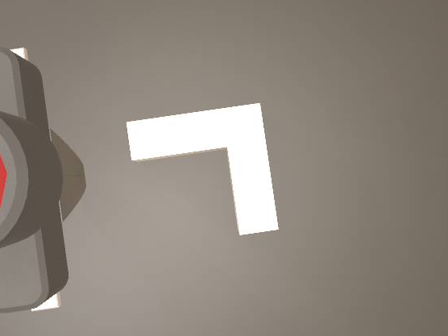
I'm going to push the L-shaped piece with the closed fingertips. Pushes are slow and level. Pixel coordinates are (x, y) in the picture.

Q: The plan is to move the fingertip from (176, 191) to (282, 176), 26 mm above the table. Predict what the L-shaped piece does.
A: It slides, and turns counterclockwise by about 25° (seen from above).

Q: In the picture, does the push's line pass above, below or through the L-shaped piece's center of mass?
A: Below it

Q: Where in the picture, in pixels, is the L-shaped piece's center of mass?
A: (218, 154)
